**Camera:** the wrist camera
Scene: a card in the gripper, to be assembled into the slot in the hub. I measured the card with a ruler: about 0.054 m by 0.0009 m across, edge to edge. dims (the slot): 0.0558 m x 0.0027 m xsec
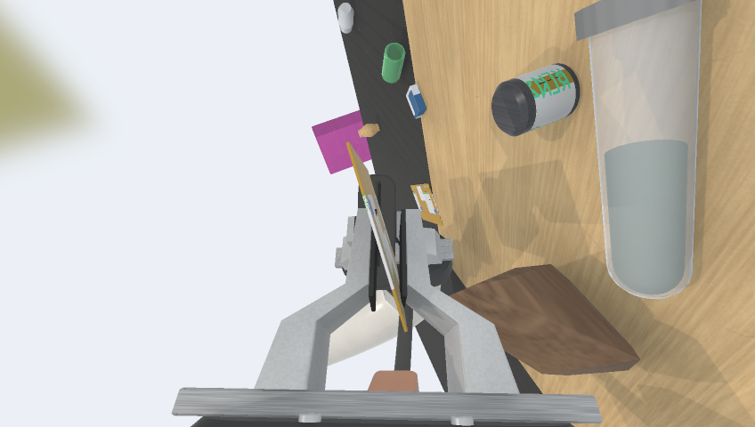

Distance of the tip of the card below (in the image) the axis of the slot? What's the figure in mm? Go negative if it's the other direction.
-6.7

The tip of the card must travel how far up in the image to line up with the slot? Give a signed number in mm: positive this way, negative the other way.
-6.7

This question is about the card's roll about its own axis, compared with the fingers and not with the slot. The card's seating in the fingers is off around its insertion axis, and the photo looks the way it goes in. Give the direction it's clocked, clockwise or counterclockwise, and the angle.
counterclockwise, 17.8°

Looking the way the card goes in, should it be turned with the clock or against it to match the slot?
With it

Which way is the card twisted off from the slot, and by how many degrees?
Counterclockwise, 17.7°
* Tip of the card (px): [381, 216]
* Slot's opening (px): [378, 224]
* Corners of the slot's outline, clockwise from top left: [376, 180], [380, 180], [379, 266], [375, 266]
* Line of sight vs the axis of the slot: 5.7°

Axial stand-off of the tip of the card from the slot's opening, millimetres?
Hard to tell from nearly end-on: probably 11 to 31 mm. A look from the side would help.
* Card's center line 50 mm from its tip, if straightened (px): [379, 225]
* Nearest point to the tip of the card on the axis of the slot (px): [377, 228]
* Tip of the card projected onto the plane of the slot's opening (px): [381, 213]
